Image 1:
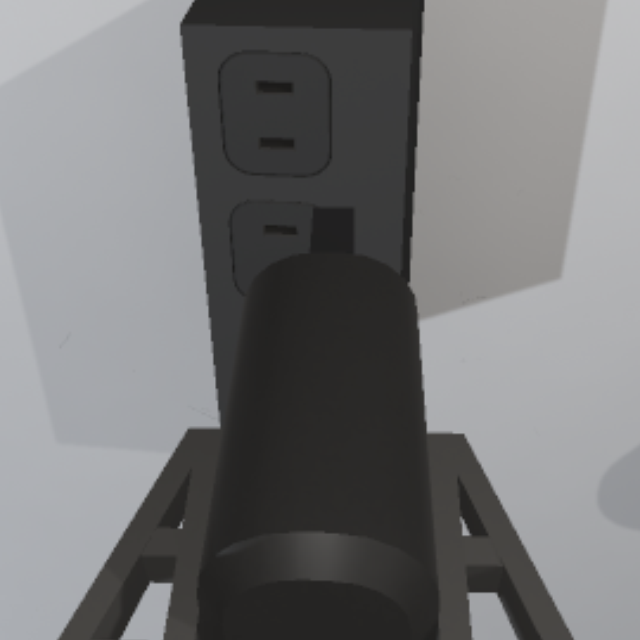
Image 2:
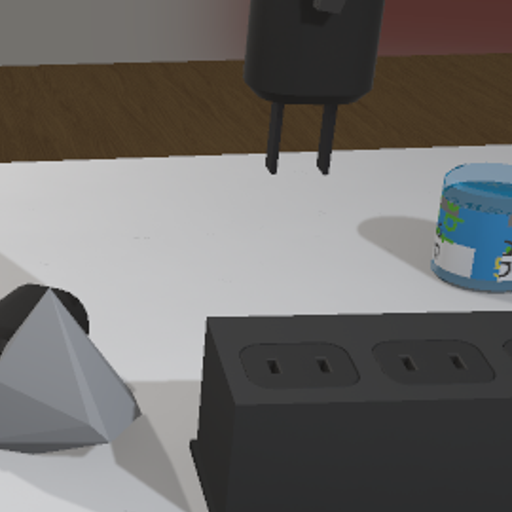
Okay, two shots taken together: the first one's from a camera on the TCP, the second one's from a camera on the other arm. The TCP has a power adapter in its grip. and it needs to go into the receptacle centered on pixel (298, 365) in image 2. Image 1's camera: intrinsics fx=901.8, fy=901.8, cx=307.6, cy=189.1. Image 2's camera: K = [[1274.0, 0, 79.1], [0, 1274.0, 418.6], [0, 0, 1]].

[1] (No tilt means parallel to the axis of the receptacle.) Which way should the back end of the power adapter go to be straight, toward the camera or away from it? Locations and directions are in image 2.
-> Toward the camera, by 4°.
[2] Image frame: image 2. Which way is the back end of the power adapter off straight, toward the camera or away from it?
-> Away from the camera, by 4°.
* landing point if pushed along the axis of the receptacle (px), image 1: x=353, y=109
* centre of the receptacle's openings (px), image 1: x=275, y=116
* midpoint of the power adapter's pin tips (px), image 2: x=296, y=171
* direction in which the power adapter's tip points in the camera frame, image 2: [-0.03, 0.87, 0.49]
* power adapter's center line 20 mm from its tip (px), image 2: x=306, y=88
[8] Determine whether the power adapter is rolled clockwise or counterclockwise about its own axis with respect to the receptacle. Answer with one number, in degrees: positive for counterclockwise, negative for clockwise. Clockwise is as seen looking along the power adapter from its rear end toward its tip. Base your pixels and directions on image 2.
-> 0
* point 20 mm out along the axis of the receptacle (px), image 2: x=307, y=293
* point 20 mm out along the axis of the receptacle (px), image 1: x=260, y=167
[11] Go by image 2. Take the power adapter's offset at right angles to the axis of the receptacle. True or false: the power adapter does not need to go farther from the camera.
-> True
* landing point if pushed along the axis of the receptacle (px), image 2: x=277, y=335
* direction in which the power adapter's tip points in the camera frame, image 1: [0.05, -0.55, 0.83]
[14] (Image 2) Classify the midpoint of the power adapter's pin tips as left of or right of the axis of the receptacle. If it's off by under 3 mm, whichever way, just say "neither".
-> left
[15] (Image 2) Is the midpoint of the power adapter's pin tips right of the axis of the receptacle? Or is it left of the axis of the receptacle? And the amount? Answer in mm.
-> left, 6 mm
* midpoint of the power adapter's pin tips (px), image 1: x=334, y=243
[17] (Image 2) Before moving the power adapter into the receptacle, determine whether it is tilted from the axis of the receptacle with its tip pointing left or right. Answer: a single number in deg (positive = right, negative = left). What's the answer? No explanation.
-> 0
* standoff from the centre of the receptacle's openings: 45 mm
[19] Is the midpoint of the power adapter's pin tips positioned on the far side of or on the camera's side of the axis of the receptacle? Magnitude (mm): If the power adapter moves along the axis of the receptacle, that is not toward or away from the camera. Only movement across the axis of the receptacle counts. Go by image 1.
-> camera's side, 5 mm
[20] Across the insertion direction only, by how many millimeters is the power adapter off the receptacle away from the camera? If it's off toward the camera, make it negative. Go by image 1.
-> -5 mm
